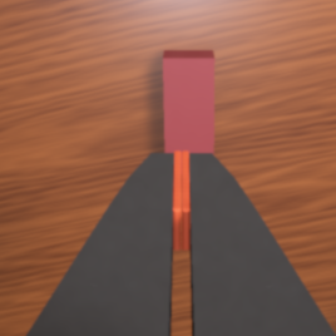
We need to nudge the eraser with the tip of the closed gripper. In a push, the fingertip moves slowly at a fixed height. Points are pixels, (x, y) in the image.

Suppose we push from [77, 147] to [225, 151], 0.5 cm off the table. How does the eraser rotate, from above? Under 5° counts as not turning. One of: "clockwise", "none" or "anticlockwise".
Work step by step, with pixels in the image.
In the image, it goes mostly right.
The center of mass is at [188, 112].
The push's line passes below the center of mass.
Pushing right, below the center of mass, turns it counterclockwise.
Answer: anticlockwise
